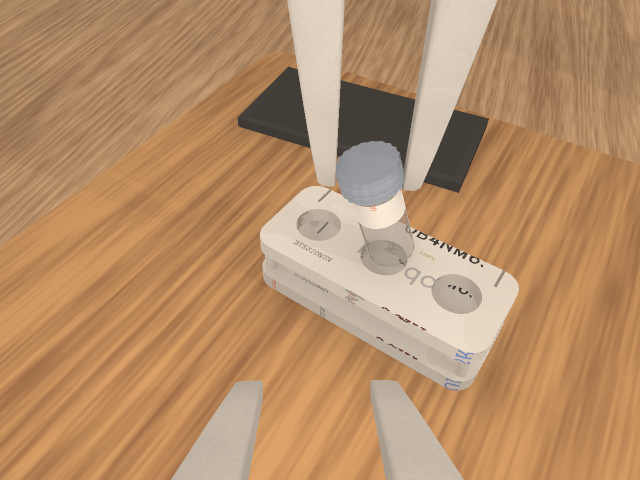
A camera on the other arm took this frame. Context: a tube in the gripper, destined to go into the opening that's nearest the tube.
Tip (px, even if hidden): (391, 250)
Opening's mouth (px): (383, 257)
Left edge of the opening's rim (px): (360, 252)
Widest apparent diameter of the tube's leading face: 42 px
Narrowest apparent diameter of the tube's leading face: 30 px
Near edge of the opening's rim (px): (380, 274)
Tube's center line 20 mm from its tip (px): (382, 216)
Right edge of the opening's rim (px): (407, 261)
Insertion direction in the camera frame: [-0.02, 0.69, 0.73]
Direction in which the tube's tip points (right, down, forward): [0.28, 0.66, 0.69]
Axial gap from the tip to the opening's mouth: 5.2 mm
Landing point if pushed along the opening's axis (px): (390, 258)
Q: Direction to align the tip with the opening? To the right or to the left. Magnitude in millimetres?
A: 2.7 mm left
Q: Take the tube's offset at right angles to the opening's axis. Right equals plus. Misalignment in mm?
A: 2.7 mm
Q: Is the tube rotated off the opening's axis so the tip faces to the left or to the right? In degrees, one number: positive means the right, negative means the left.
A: 17.3
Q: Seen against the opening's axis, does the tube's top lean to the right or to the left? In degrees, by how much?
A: 17.3° left
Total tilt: 17.6°
